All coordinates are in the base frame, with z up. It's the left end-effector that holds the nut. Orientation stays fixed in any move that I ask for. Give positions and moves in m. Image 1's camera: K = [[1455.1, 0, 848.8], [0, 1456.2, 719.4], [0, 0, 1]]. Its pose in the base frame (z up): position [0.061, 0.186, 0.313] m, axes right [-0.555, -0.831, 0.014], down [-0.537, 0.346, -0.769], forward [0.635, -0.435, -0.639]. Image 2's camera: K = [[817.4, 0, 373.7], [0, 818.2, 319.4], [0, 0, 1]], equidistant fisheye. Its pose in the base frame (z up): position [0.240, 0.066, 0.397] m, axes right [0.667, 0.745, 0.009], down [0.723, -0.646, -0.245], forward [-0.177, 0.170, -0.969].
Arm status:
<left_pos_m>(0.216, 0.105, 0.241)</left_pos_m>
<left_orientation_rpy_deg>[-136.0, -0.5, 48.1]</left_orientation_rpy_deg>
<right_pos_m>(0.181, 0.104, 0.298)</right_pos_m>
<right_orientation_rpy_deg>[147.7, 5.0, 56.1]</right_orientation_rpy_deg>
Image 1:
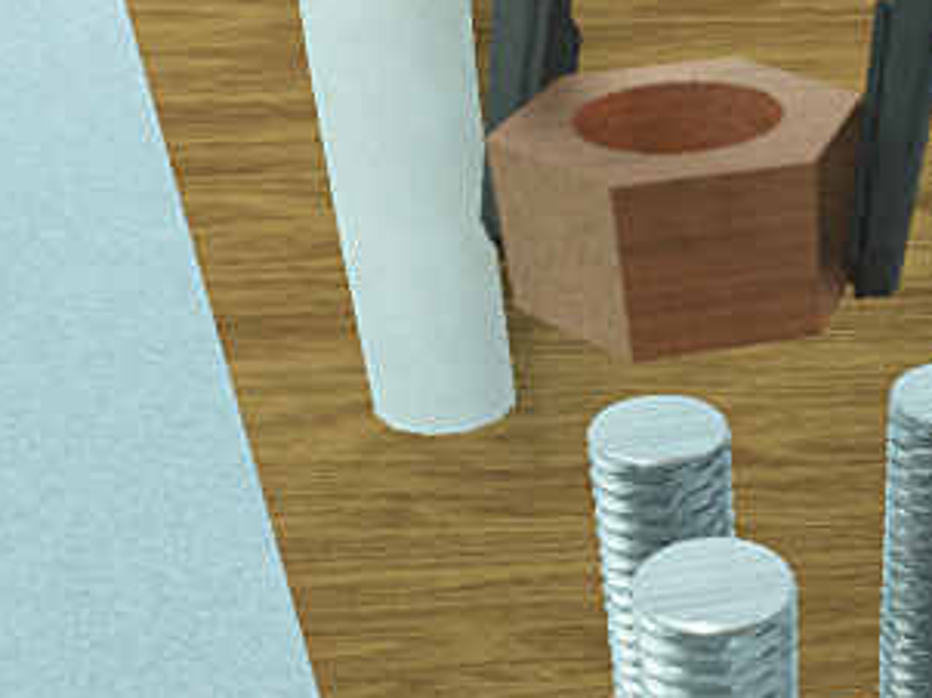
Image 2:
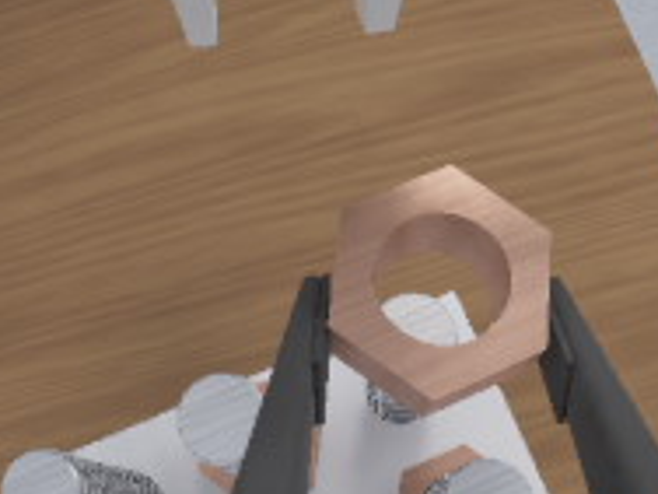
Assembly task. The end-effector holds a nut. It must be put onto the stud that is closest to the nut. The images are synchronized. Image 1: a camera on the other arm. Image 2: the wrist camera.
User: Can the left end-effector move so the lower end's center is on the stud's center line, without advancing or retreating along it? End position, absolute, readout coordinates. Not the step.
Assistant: (0.212, 0.107, 0.241)
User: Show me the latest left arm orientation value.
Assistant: [-136.0, -0.5, 48.1]
